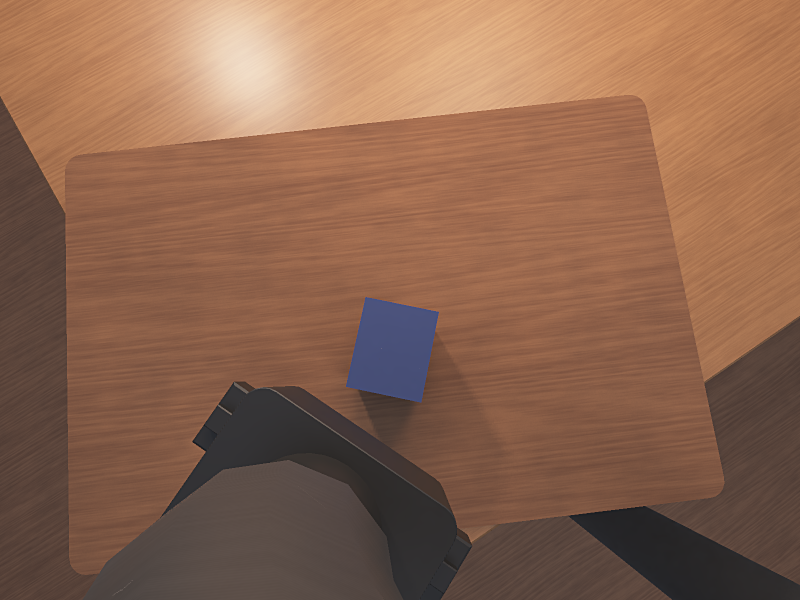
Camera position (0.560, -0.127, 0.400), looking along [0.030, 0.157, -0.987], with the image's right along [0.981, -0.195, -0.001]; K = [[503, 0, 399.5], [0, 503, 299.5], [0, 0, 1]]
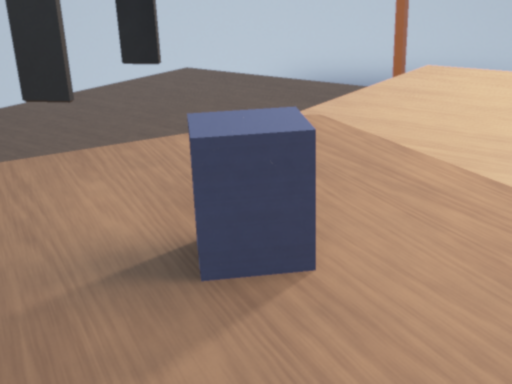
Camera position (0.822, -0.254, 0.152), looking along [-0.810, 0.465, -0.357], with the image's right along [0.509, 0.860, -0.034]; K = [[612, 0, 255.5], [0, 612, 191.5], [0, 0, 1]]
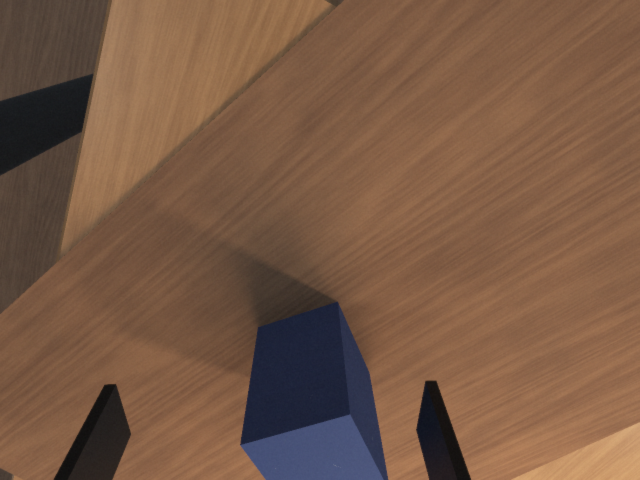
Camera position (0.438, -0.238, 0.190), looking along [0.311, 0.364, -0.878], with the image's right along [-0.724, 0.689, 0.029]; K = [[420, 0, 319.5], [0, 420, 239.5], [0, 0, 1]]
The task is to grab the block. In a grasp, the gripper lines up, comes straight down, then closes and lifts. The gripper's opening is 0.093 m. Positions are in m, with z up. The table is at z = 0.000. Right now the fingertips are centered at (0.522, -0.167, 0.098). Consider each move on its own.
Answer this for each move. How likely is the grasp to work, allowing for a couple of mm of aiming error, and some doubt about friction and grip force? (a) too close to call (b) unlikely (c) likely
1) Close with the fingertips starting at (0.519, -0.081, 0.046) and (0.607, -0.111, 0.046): c
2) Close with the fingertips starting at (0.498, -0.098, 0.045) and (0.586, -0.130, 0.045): c
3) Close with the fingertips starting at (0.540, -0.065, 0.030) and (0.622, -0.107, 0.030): c
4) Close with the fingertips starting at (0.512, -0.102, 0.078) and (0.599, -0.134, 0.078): b
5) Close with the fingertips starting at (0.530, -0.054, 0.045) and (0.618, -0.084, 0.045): b
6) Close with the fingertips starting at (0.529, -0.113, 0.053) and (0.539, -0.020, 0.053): b
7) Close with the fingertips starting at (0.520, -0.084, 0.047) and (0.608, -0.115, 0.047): c
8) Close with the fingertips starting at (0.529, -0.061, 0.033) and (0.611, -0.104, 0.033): c
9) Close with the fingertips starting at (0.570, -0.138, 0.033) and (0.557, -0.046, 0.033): b
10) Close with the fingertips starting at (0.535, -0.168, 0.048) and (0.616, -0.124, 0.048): b
